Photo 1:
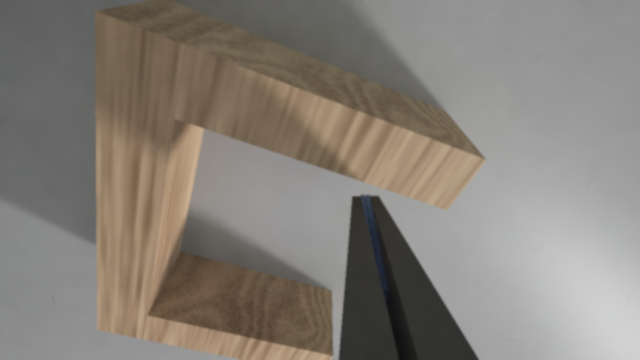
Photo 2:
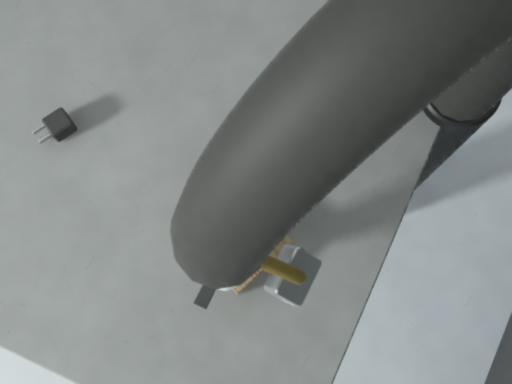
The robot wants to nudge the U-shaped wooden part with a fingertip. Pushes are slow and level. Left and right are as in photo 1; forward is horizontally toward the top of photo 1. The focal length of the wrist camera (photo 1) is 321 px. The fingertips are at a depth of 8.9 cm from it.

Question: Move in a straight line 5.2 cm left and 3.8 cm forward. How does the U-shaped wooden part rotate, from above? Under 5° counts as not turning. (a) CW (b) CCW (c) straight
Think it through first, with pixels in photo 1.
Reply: The push goes from [363, 215] to [131, 76].
In photo 1, it goes mostly left.
The center of mass is at [226, 219]. Projected to the push's height, it's at [221, 232].
The push's line passes above the center of mass.
Pushing left, above the center of mass, turns it counterclockwise.
Answer: b

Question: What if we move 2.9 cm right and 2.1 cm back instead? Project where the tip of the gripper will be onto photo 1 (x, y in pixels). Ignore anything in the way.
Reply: [451, 268]

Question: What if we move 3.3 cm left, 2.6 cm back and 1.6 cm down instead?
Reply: [262, 241]
